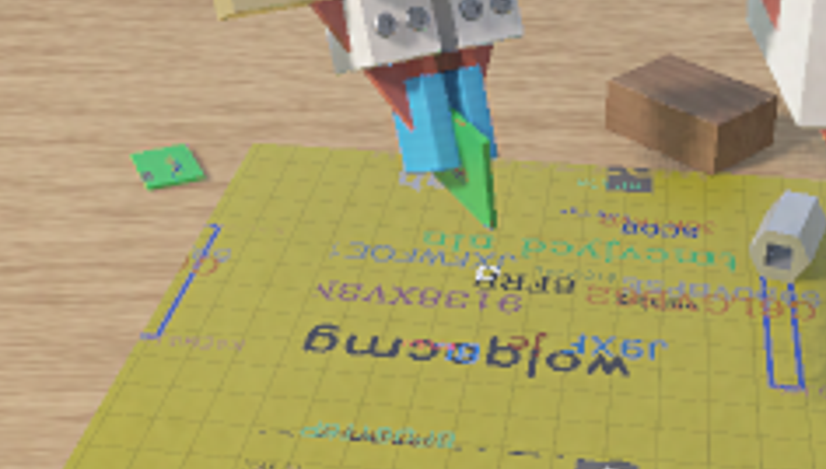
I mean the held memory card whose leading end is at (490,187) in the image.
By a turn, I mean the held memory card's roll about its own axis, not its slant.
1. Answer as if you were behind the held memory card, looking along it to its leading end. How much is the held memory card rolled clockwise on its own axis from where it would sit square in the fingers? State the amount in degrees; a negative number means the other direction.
+6

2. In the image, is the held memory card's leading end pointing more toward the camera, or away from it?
Toward
